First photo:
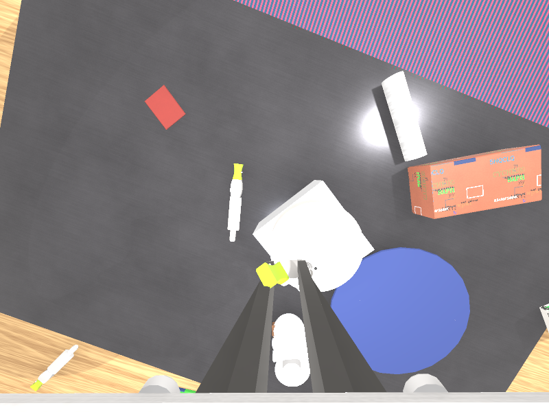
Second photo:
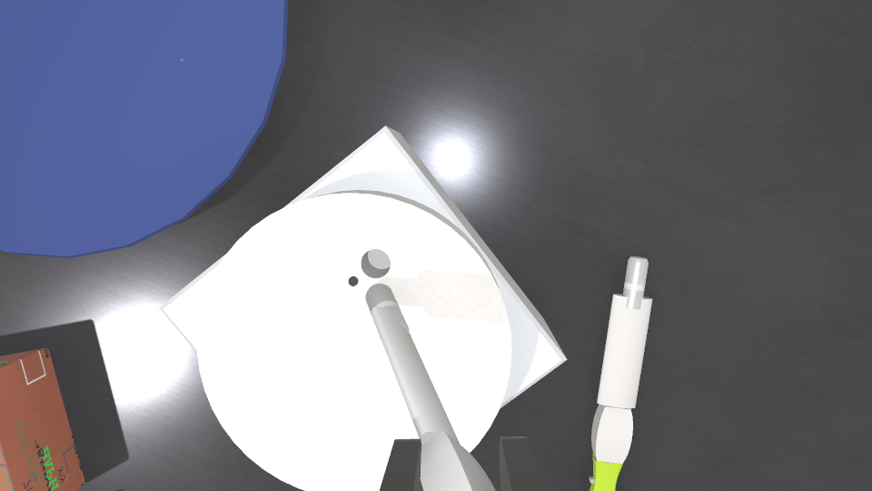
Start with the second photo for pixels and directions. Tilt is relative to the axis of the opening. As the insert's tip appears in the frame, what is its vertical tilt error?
Tip tilted up

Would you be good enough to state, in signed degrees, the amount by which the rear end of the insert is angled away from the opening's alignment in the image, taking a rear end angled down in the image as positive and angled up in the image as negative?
+22°

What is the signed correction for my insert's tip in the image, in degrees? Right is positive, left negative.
19°

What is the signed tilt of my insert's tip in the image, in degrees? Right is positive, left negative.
-19°

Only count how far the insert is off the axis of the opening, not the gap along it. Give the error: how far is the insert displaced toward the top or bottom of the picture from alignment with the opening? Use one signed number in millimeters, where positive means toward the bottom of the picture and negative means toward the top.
+5.7 mm
